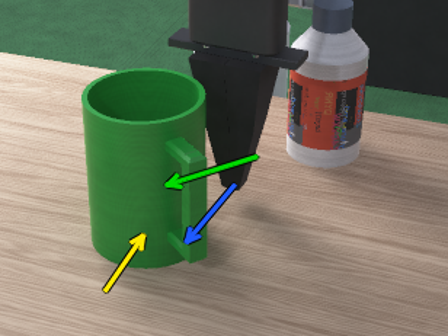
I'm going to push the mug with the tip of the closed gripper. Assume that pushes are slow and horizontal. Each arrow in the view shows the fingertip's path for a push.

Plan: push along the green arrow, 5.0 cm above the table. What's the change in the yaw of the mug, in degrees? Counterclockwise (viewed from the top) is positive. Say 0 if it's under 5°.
-25
